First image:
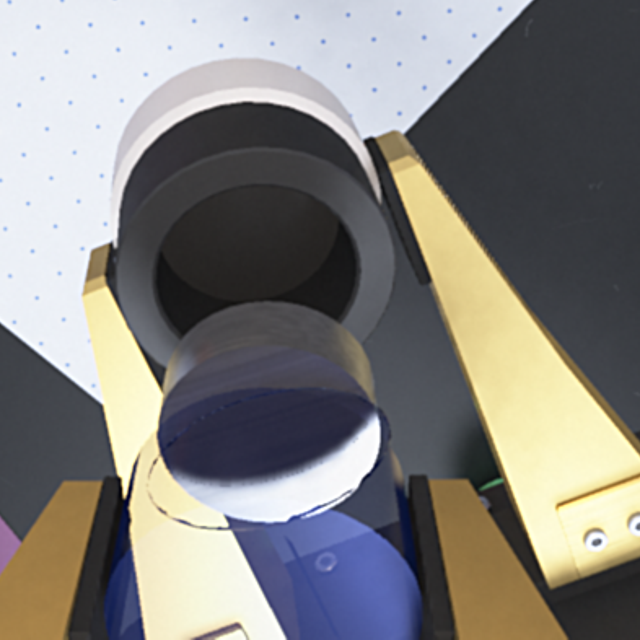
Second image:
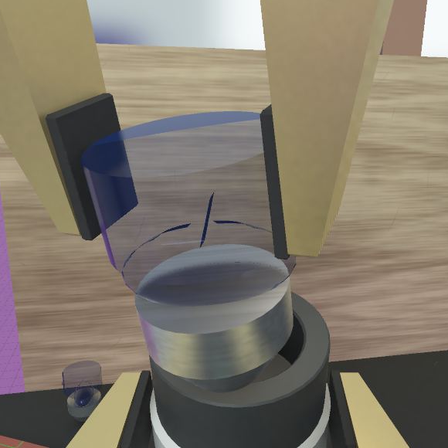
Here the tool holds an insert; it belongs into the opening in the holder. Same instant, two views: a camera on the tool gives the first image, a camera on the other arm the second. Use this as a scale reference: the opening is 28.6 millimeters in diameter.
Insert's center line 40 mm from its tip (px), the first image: (264, 565)
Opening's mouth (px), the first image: (257, 278)
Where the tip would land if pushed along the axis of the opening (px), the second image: (226, 367)
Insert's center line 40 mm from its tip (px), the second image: (193, 179)

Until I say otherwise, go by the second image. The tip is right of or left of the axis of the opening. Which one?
Left

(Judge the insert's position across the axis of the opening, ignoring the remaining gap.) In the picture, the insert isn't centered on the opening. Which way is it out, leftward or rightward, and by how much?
Leftward, 2.9 mm
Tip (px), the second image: (226, 363)
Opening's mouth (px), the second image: (239, 332)
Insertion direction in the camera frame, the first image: [-0.11, -0.41, 0.91]

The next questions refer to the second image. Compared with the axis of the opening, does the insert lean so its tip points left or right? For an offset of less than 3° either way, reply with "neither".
Right

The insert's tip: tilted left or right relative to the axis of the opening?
Right

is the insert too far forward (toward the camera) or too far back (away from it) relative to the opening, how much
too far forward, 10.4 mm
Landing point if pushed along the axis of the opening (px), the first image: (269, 341)

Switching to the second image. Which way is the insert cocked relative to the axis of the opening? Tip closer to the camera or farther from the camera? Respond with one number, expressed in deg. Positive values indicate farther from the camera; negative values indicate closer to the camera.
-2

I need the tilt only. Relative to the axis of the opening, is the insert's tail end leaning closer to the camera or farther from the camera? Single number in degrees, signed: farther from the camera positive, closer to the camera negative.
2
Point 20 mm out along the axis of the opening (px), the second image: (238, 256)
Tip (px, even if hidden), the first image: (270, 346)

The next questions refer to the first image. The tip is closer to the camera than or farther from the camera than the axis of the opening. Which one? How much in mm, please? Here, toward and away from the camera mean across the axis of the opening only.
Farther, 10.8 mm

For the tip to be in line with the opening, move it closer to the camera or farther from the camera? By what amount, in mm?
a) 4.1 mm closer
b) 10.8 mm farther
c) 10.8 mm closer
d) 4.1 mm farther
c
